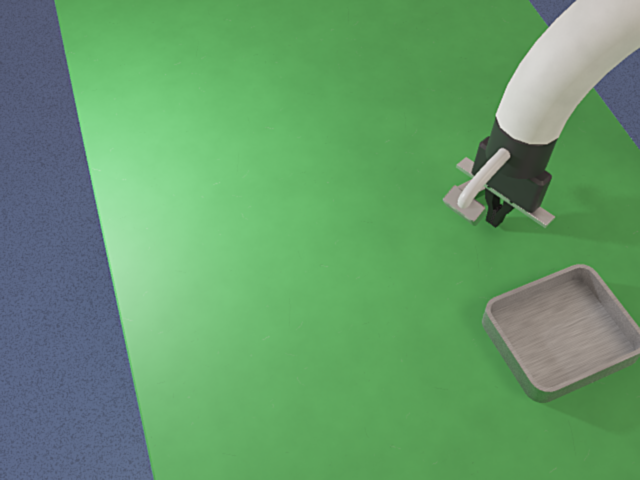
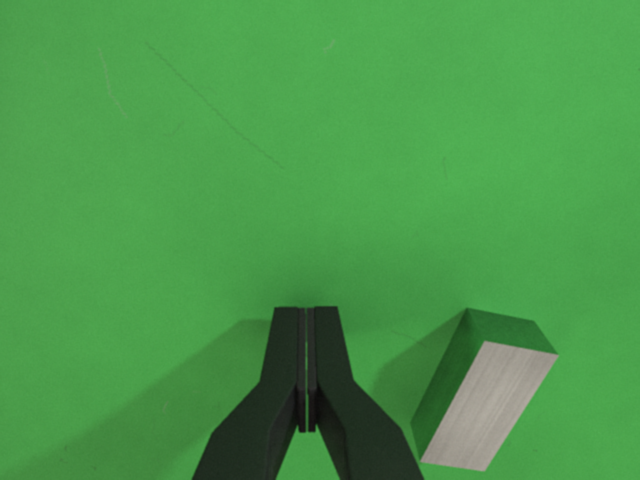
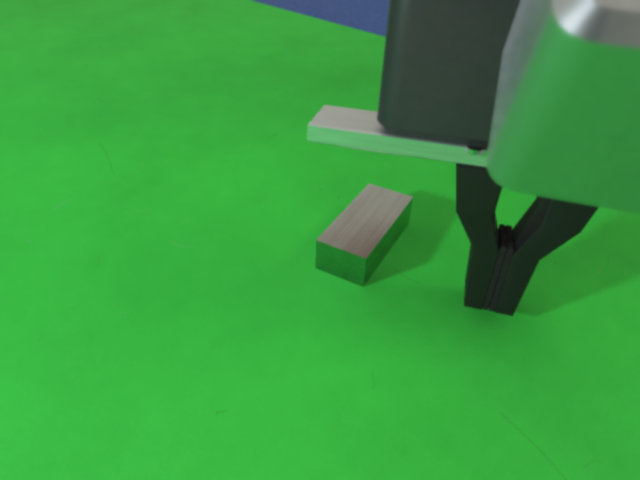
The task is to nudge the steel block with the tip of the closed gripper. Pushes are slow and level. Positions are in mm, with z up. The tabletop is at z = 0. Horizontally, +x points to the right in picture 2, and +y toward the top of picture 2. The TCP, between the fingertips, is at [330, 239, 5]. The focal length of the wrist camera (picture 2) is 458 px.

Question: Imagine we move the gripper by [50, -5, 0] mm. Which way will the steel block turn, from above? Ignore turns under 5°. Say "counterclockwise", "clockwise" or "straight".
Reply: clockwise
